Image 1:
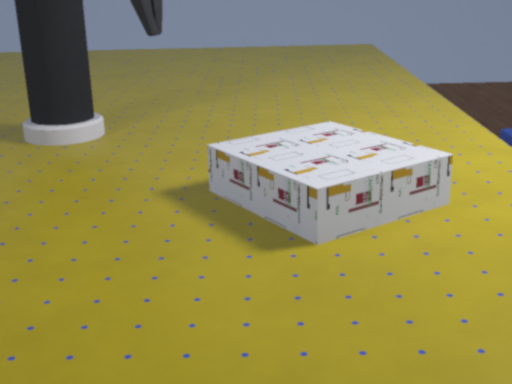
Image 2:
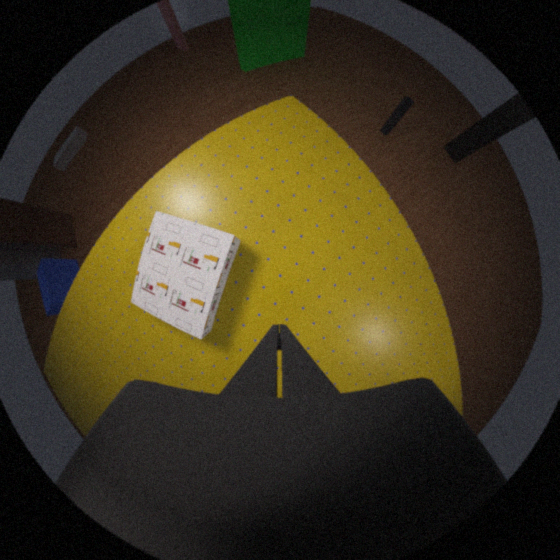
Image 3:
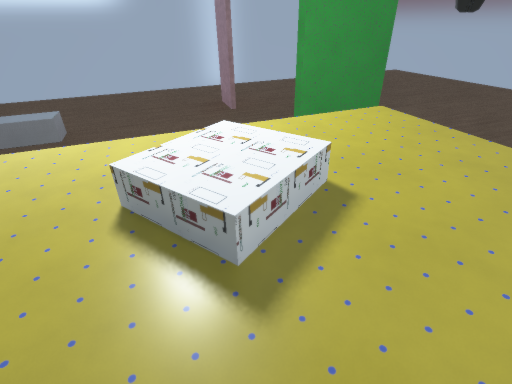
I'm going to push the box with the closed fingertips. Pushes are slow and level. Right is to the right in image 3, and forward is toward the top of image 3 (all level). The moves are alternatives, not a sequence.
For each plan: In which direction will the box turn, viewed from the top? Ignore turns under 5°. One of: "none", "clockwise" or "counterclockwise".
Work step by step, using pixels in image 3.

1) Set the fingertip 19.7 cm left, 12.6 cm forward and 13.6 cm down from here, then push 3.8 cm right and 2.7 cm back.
Center of mass: (229, 172)
Path: (171, 164) to (201, 175)
Looking along the push, its line passes 0.1 cm left of the center of mass.
That leaves almost no lever to turn it.
Answer: none

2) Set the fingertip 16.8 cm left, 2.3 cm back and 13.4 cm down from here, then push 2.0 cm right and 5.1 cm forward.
Center of mass: (229, 172)
Path: (158, 257) to (201, 212)
Looking along the push, its line passes 0.1 cm left of the center of mass.
That leaves almost no lever to turn it.
Answer: none

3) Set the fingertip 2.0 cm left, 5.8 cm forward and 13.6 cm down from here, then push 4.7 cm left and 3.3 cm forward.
Center of mass: (229, 172)
Path: (350, 192) to (294, 176)
Looking along the push, its line passes 4.9 cm right of the center of mass.
Pushing on the right turns it counterclockwise.
Answer: counterclockwise
